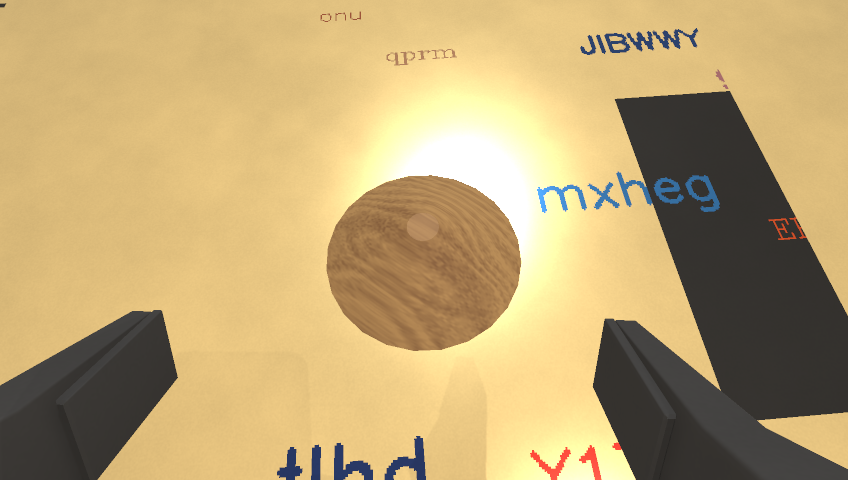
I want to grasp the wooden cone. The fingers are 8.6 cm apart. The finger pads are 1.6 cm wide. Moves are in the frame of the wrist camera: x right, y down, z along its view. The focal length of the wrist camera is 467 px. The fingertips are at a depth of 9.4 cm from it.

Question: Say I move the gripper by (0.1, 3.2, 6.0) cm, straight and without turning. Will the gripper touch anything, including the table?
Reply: Yes

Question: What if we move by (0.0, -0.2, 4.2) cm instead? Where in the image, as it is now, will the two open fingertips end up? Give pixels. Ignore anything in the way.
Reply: (248, 304) and (543, 309)

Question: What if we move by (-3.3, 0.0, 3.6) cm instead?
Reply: (124, 315) and (430, 321)

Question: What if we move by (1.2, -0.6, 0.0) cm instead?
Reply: (229, 316) and (656, 325)

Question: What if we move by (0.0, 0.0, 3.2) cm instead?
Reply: (235, 317) and (553, 323)

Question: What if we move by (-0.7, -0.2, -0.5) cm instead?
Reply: (122, 341) and (571, 350)

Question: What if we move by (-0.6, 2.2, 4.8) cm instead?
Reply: (235, 379) and (517, 386)

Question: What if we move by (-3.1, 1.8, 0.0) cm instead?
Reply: (17, 431) and (440, 441)
